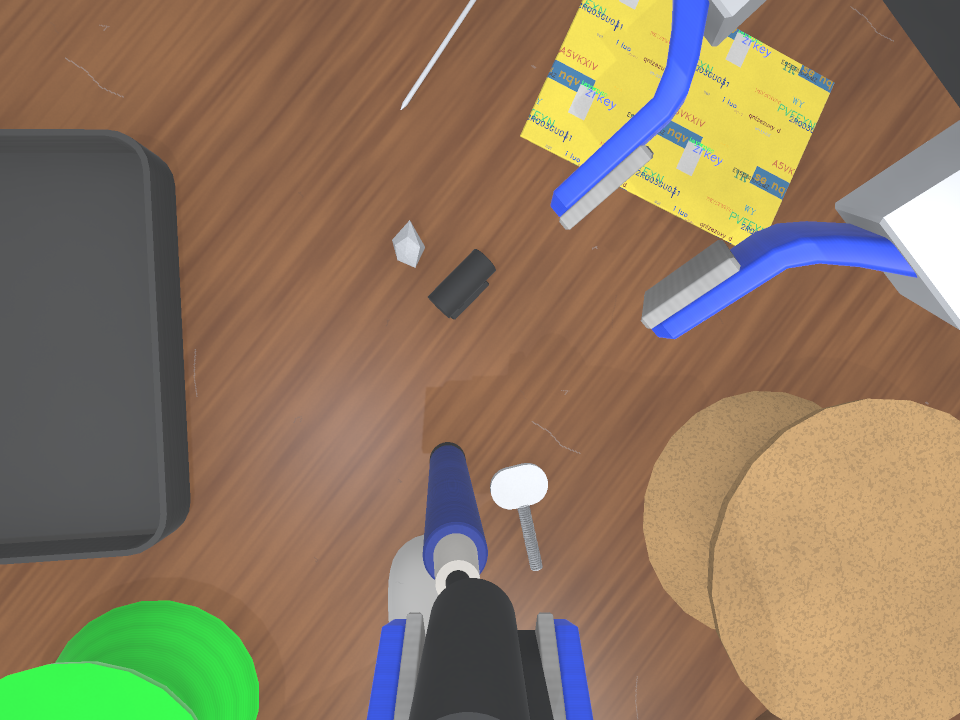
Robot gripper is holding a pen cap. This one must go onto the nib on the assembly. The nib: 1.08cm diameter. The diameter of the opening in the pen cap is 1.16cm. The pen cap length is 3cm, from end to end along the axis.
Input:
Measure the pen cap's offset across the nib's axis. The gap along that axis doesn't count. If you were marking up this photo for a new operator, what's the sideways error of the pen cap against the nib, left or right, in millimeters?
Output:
Right, 2.0 mm
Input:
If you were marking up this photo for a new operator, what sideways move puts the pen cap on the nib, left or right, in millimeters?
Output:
Left, 2.0 mm
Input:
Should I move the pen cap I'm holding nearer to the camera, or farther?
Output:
I should move it farther.
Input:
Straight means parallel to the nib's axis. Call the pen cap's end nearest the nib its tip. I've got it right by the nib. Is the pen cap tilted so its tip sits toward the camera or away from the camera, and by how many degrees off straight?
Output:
Tip away from the camera, 3°
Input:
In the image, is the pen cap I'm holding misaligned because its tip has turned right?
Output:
Yes
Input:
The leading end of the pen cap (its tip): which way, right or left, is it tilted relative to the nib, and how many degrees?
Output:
Right, 5°
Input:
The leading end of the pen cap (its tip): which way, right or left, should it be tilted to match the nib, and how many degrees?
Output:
Left, 5°
